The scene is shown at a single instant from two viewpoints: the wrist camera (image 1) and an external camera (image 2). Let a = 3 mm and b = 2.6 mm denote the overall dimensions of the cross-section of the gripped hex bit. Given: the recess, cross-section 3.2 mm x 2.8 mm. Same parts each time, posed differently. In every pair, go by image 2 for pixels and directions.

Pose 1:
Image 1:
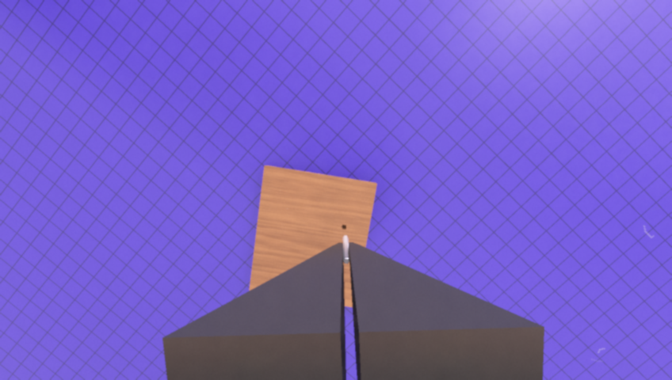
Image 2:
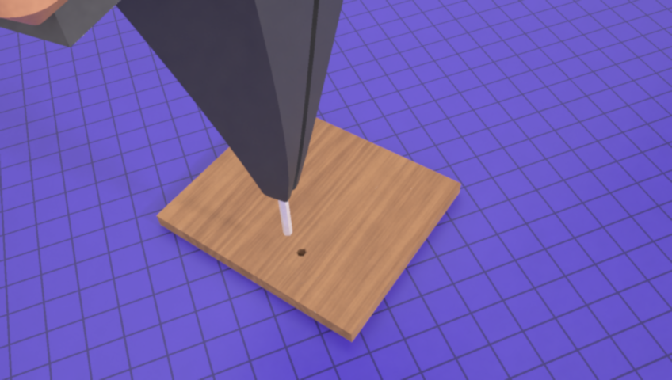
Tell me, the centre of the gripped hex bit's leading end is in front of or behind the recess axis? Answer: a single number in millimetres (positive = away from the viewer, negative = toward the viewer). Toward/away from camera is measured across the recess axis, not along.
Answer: 1.2
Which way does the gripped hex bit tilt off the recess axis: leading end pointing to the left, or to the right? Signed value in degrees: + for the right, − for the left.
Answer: -1
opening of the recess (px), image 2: (301, 251)

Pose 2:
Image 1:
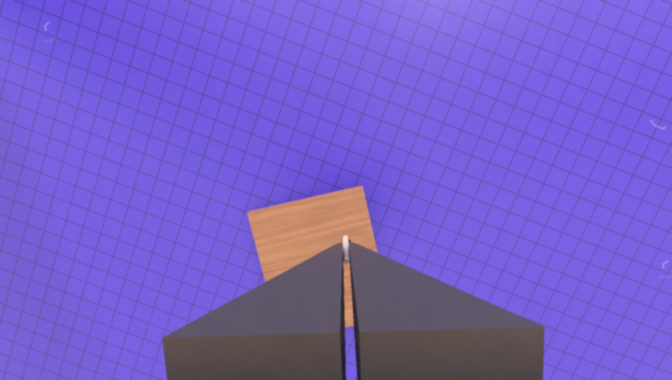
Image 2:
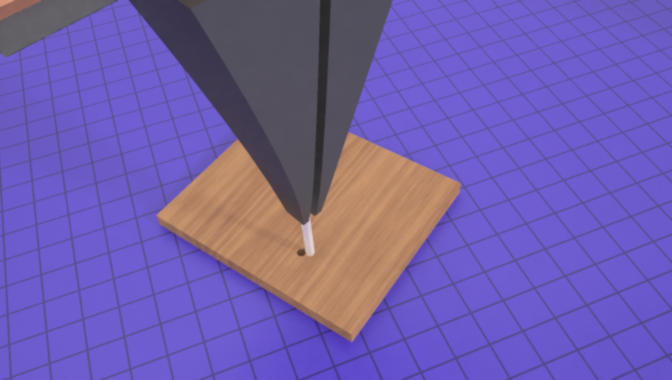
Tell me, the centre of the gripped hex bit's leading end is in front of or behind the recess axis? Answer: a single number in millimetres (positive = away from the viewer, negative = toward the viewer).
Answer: -1.5
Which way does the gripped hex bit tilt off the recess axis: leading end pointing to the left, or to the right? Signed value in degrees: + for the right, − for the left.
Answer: 0
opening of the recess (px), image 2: (301, 251)

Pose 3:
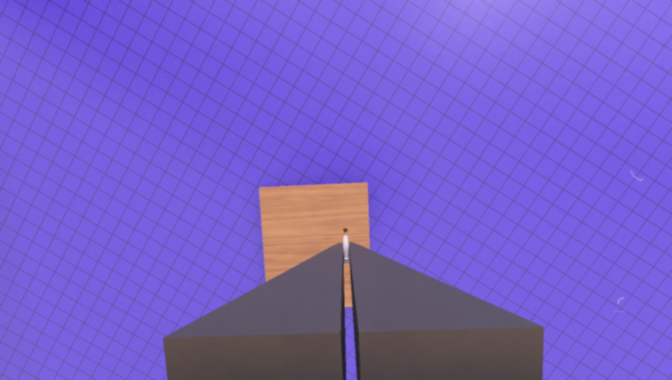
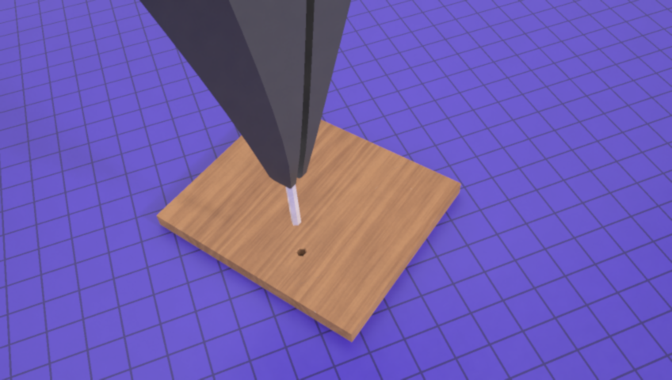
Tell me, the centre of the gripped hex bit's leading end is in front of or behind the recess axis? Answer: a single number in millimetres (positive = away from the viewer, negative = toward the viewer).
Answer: 0.0
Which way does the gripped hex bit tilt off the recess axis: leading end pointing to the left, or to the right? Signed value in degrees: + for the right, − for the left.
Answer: 0
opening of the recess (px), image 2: (301, 251)

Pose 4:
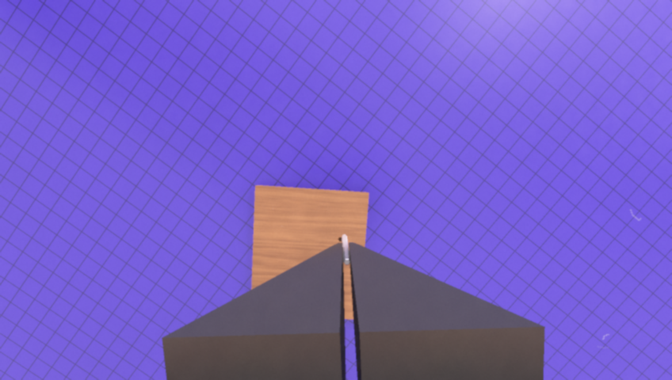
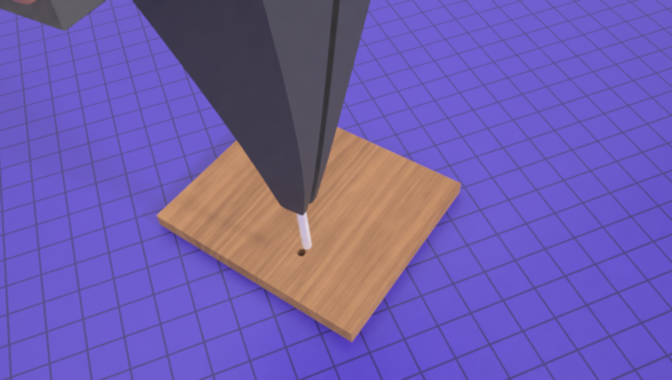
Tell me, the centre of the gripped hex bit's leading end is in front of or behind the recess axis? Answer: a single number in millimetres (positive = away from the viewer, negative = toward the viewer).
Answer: -4.6
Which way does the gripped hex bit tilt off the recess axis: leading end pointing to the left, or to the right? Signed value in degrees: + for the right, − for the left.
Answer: 1
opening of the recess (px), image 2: (301, 251)

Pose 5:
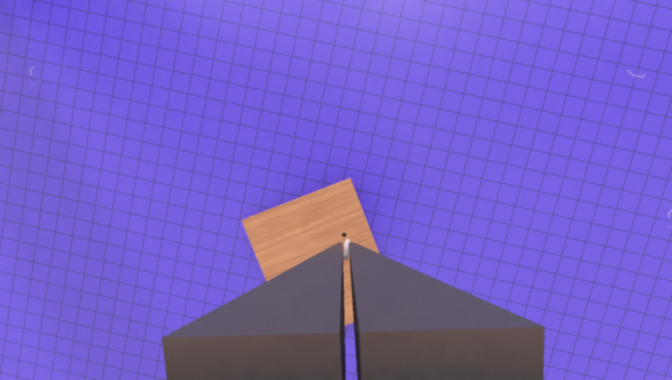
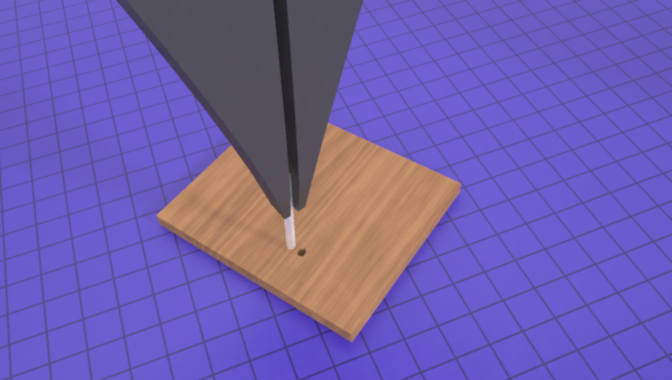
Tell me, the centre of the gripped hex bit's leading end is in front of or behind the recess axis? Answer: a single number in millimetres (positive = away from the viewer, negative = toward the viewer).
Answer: 2.1
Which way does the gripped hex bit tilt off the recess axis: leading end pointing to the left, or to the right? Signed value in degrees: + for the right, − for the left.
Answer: -3
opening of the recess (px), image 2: (301, 251)

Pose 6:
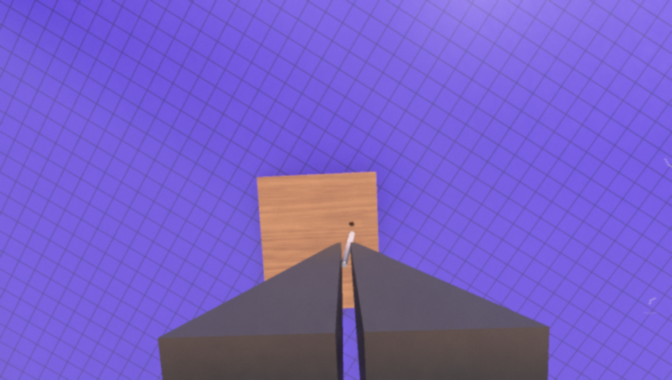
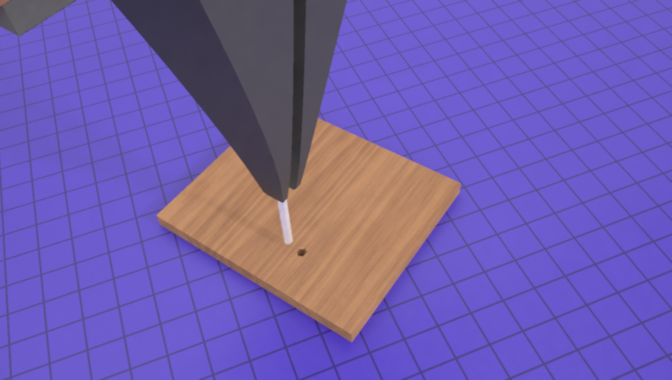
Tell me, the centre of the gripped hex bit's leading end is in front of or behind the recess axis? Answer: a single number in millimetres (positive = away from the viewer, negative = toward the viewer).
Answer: 3.4
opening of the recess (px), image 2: (301, 251)
